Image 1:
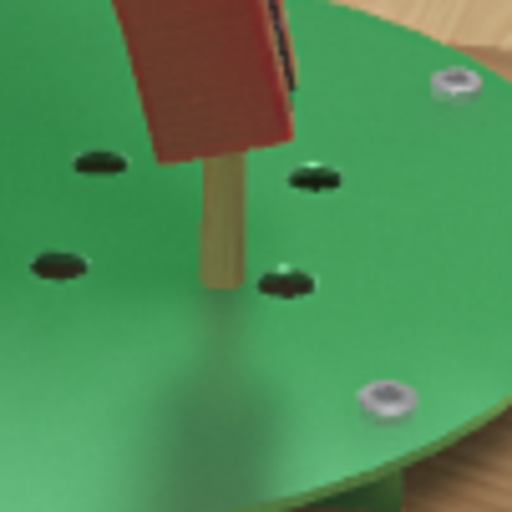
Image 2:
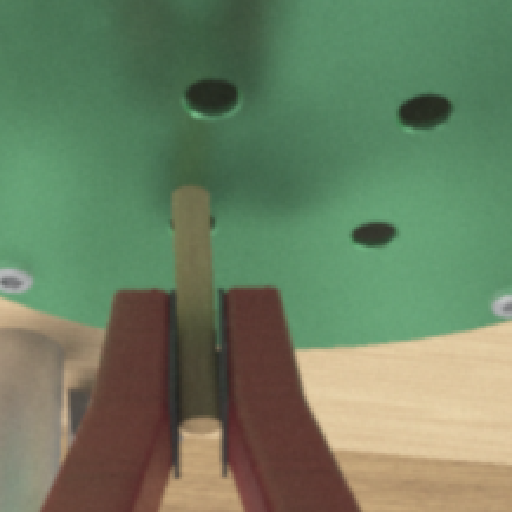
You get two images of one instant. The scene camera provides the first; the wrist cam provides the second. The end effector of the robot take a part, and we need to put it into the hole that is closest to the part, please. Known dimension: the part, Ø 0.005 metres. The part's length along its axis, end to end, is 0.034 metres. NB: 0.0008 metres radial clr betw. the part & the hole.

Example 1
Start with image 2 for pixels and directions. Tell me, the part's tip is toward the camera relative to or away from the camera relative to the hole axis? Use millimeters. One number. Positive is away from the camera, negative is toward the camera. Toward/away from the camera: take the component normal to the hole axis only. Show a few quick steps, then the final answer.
Image 2: tip at [190, 197], hole at [192, 226]
Image 1: tip at [223, 279], hole at [285, 282]
Let g be the gap along the axis, d the offset away from image 2's camera, and s the offset to the right in image 2
s ≈ -0.3 mm
In image 2 it looks -3.9 mm out along the axis: 0.82 g + 0.58 d = -3.9
In image 1 it looks -7.1 mm across the axis (right is positive): 1.0 d + 0.04 s = -7.1
Solving: g = 0.3 mm, d = -7.1 mm
So: -7.1
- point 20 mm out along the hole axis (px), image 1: [288, 125]
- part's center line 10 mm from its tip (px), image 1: [223, 200]
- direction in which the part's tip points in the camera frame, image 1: [0.02, 0.88, 0.48]
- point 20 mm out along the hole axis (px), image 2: [192, 349]
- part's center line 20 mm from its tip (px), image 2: [196, 324]
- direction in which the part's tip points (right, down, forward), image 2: [-0.05, -0.89, 0.46]
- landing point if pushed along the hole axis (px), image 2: [190, 195]
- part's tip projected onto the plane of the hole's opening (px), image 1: [223, 281]
